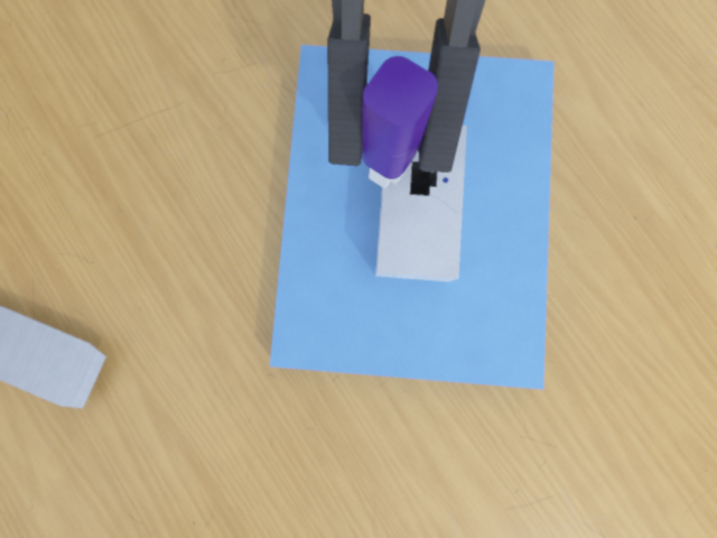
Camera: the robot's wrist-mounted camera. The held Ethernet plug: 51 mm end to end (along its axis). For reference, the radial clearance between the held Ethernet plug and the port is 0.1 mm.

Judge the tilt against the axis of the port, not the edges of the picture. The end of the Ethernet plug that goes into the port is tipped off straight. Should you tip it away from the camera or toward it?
away

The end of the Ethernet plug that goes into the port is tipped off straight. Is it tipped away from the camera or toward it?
toward

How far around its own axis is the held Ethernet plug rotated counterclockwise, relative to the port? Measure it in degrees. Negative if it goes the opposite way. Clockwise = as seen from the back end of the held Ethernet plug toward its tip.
-30

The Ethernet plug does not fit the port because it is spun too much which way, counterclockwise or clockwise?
clockwise

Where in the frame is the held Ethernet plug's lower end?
(386, 170)

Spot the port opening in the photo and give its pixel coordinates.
(420, 178)

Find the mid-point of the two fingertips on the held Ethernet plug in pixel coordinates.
(390, 150)

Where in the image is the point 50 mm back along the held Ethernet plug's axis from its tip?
(400, 93)

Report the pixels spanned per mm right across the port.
2.9

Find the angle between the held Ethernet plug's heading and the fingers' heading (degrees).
35°

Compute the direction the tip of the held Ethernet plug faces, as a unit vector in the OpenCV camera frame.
[0.01, 0.14, 0.99]

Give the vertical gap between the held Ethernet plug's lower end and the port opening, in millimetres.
0.9 mm

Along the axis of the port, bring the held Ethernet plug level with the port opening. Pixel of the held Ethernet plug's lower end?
(386, 171)

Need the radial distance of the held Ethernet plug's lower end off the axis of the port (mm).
12.0 mm

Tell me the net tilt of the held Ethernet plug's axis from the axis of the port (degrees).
2°
